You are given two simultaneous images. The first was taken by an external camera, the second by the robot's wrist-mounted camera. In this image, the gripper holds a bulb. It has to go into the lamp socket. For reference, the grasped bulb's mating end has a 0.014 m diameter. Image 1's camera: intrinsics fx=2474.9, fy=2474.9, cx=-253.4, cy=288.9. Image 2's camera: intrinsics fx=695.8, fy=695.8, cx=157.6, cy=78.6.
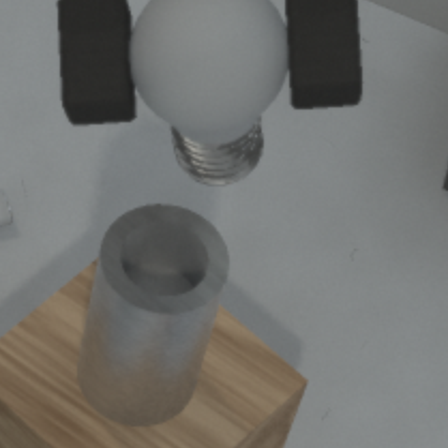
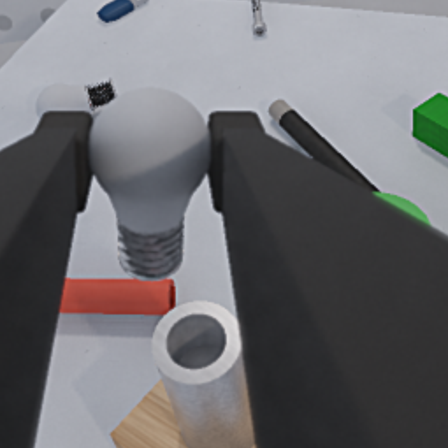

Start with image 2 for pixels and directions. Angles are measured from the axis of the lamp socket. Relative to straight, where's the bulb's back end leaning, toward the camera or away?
It's leaning away from the camera.
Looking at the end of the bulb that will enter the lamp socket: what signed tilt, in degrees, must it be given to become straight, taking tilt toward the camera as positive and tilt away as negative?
-2.4°
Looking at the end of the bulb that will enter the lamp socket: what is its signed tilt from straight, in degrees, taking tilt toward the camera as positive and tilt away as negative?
2.4°
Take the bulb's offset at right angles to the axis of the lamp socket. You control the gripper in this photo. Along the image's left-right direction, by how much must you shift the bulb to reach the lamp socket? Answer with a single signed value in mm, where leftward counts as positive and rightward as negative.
-4.2 mm
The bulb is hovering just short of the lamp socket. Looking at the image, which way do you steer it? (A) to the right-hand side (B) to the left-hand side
A
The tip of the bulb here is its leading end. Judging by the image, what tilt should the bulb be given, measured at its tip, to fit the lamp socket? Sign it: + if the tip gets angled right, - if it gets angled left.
12.1°
